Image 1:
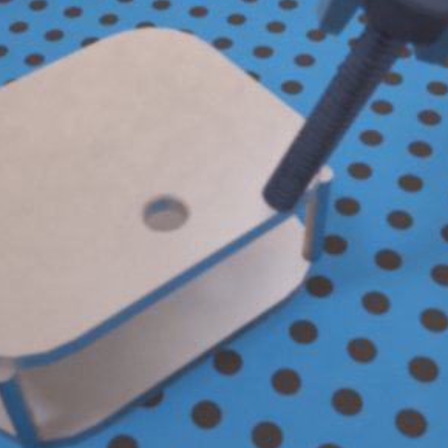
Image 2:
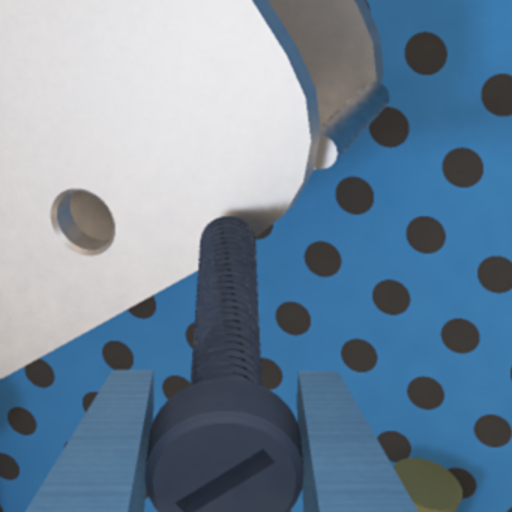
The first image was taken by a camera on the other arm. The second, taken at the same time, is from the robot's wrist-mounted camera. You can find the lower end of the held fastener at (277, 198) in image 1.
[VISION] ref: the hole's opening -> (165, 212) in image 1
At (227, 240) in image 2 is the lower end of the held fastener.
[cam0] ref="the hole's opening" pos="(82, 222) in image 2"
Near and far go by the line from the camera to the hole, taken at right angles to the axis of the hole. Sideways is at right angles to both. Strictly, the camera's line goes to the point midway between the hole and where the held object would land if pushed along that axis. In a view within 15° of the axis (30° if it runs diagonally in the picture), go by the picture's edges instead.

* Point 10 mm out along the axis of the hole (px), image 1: (162, 180)
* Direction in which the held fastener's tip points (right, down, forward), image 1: [-0.32, 0.63, 0.71]
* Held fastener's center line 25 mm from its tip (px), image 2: (226, 325)
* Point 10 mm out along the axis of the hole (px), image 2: (47, 247)
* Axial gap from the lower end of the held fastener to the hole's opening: 1.5 mm
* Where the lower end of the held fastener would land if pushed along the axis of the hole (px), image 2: (231, 236)
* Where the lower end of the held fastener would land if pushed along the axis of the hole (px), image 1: (277, 203)

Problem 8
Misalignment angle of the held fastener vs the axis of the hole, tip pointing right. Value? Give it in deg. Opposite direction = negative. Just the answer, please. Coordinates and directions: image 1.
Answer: -21.5

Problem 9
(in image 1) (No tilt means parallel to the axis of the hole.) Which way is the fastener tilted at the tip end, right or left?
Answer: Left

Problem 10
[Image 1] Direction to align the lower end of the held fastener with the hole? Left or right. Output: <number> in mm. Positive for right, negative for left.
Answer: -23.6

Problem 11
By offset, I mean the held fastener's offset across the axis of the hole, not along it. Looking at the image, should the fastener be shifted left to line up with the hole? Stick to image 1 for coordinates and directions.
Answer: Yes

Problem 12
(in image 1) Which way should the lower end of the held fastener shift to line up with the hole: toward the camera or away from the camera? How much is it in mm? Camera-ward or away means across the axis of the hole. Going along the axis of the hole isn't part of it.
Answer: 2.3 mm toward

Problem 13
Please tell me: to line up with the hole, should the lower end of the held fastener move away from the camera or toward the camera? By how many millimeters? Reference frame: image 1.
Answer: 2.3 mm toward

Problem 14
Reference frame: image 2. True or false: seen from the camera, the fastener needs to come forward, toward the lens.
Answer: False

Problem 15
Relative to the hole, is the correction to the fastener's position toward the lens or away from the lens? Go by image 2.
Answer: Away from the lens

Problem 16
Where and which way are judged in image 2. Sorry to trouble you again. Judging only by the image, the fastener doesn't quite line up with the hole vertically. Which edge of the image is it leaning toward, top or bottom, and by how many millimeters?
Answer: Bottom, 15.3 mm

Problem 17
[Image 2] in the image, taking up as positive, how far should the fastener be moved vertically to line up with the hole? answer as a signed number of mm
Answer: +15.3 mm
